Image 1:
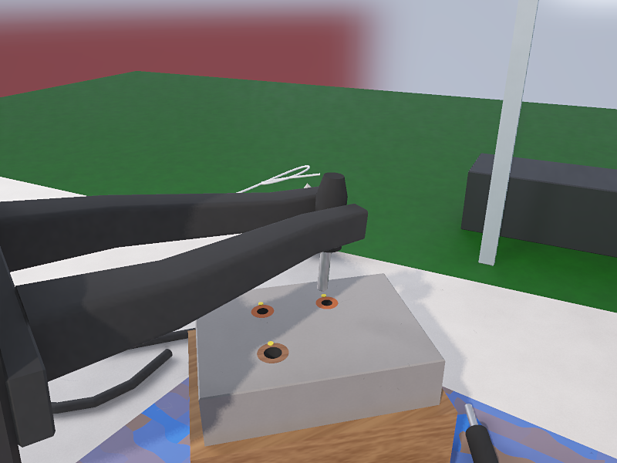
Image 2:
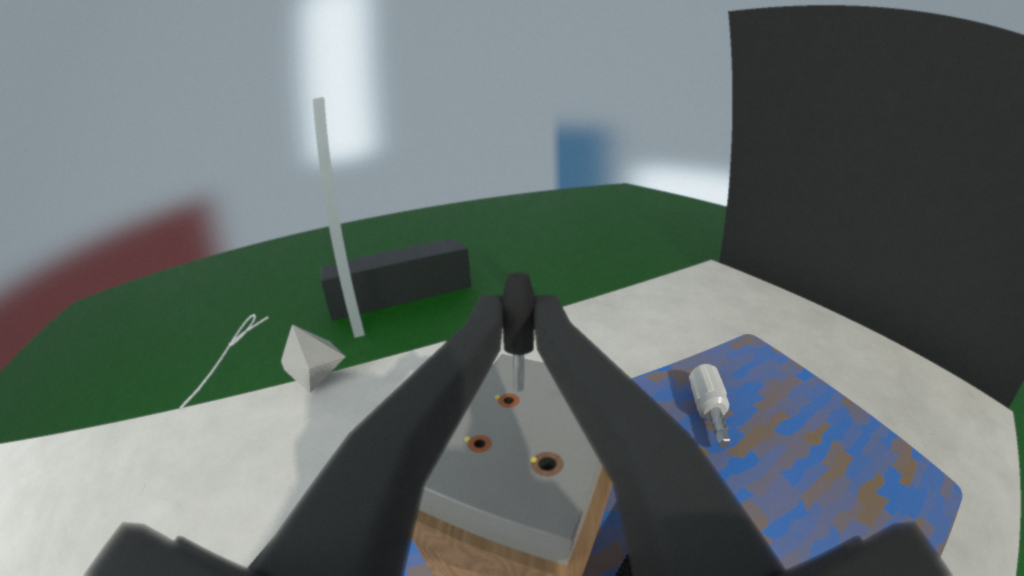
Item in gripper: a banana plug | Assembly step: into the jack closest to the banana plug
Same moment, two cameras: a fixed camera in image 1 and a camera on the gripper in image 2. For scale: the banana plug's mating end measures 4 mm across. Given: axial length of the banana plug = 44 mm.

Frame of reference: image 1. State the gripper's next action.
Swing the banana plug's top 5° left, pivoting on its leading end. Move the banana plug 1.9 mm right and 6.9 mm away from the camera. Then guide it straight in.
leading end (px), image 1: (322, 289)
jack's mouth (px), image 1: (326, 302)
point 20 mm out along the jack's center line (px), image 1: (327, 258)
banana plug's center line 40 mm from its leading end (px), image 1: (332, 187)
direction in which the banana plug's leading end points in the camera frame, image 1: [-0.08, 0.91, 0.41]
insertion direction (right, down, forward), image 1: [0.01, 0.90, 0.43]
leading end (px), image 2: (518, 389)
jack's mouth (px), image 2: (508, 400)
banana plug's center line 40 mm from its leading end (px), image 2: (518, 288)
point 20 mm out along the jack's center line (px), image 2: (506, 360)
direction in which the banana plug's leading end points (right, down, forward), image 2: [0.01, 0.94, 0.33]
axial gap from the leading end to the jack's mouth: 10.5 mm
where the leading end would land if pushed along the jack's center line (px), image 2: (519, 409)
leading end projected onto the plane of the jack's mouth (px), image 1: (322, 312)
